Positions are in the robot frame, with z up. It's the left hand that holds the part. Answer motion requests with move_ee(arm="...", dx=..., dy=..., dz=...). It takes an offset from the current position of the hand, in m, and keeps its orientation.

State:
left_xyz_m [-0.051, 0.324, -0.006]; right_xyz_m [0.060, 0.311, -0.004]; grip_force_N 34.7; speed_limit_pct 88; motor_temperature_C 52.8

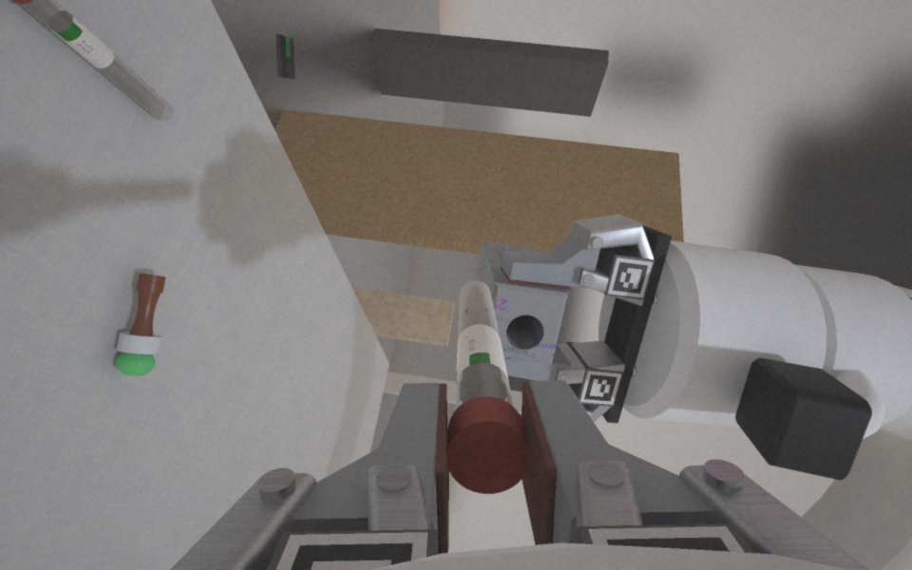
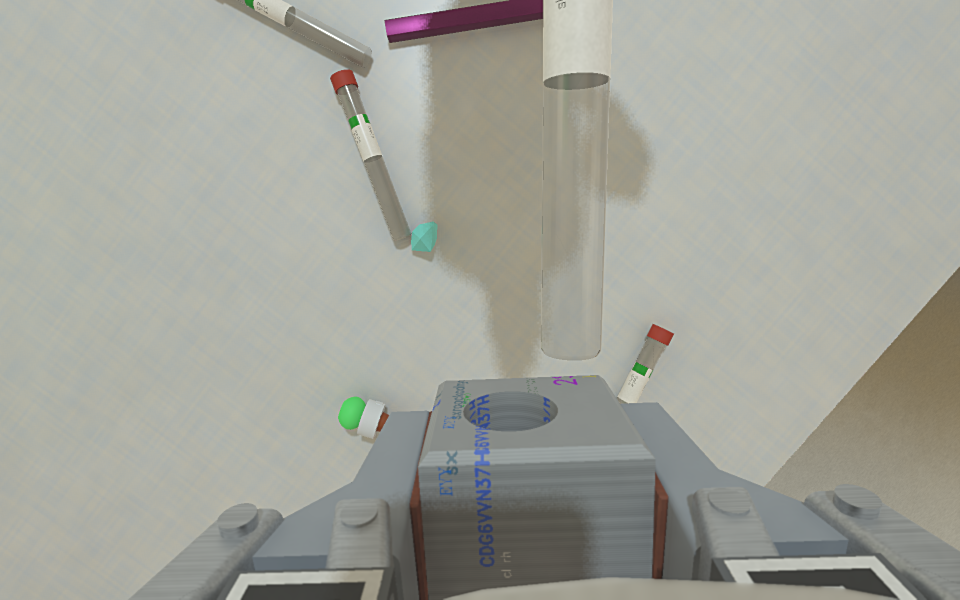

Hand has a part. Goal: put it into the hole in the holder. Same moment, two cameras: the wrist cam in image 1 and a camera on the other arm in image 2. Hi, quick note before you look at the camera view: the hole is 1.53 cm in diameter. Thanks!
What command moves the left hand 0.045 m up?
move_ee(arm="left", dx=0.000, dy=0.000, dz=0.045)
